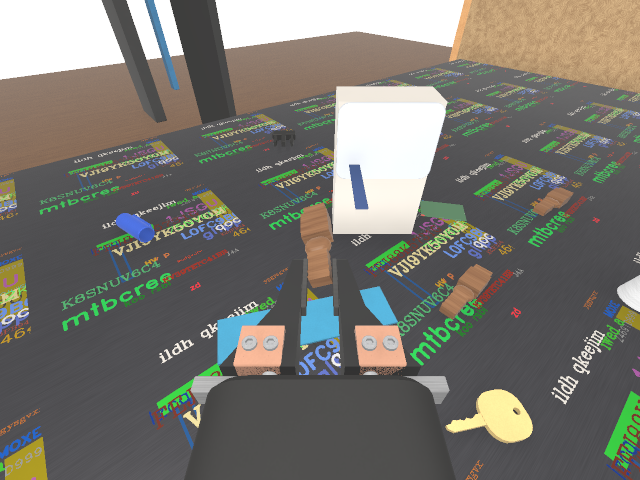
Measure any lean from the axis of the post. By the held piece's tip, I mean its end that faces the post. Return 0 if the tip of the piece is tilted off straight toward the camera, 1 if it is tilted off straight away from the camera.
0
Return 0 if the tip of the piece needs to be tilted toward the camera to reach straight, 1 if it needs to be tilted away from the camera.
1
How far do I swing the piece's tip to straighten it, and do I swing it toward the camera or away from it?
3°, away from the camera
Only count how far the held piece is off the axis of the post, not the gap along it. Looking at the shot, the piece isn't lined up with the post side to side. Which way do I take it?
Right
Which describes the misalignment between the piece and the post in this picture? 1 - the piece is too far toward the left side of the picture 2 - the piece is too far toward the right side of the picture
1
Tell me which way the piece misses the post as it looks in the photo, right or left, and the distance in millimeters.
Left, 30.9 millimeters
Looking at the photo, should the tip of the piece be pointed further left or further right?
It should be pointed further right.
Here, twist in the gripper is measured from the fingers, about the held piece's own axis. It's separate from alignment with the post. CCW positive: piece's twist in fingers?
+17°
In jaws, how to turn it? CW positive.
+17°
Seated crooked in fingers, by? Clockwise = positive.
-17°
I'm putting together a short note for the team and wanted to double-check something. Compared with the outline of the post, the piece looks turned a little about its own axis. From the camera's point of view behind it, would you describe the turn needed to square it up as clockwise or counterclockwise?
Clockwise
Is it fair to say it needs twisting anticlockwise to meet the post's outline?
No
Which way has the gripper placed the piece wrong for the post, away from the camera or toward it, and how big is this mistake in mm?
Toward the camera, 3.3 mm.
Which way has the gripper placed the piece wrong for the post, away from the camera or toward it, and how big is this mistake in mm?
Toward the camera, 3.3 mm.
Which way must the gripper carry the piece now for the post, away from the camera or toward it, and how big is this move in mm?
Away from the camera, 3.3 mm.
